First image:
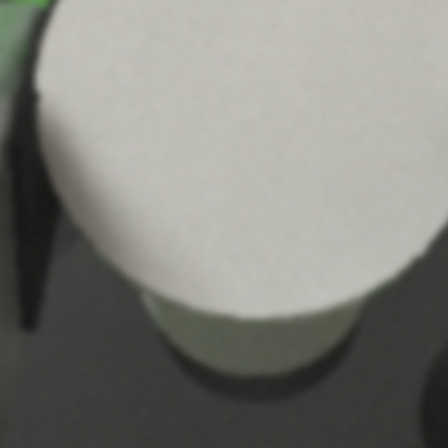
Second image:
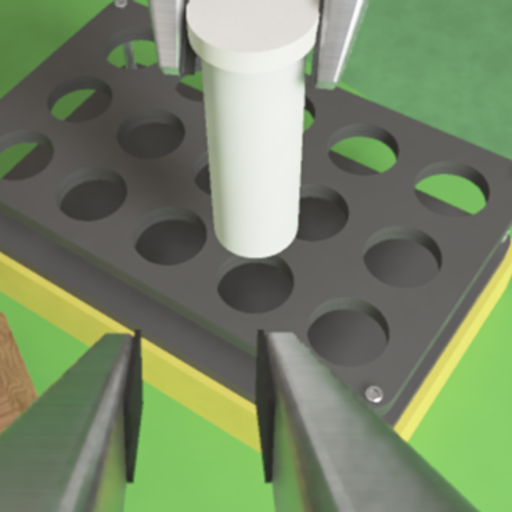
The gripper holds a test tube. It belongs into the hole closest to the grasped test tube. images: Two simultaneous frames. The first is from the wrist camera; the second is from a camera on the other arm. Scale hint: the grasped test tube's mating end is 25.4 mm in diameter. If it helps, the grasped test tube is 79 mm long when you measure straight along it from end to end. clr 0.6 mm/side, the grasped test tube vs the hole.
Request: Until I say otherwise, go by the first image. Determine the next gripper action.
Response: It's lined up and straight, so guide it straight in.
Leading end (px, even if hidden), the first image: x=255, y=258
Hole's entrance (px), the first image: x=258, y=293
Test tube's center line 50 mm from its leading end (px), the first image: x=257, y=171
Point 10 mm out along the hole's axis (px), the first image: x=258, y=283
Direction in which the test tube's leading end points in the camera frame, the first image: [-0.01, 0.28, 0.96]
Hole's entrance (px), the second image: x=254, y=281
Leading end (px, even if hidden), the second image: x=255, y=226
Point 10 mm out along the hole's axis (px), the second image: x=254, y=263
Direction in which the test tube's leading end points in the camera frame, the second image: [0.07, 0.53, 0.85]
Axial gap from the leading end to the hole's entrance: 29.4 mm
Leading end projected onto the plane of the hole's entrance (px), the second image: x=256, y=281
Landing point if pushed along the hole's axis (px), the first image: x=254, y=291
